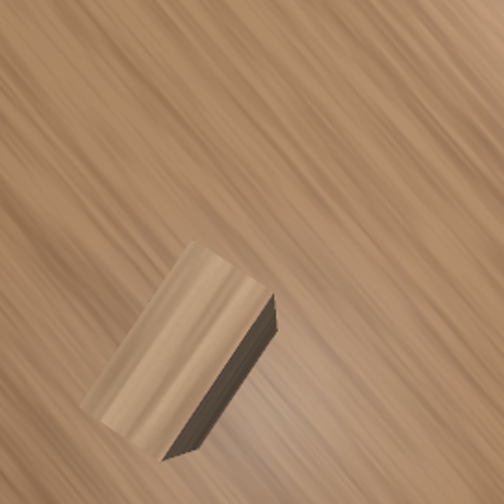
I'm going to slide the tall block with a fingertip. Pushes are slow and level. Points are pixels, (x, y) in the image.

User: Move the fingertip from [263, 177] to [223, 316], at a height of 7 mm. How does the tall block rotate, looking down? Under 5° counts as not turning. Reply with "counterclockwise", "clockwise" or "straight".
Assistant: straight
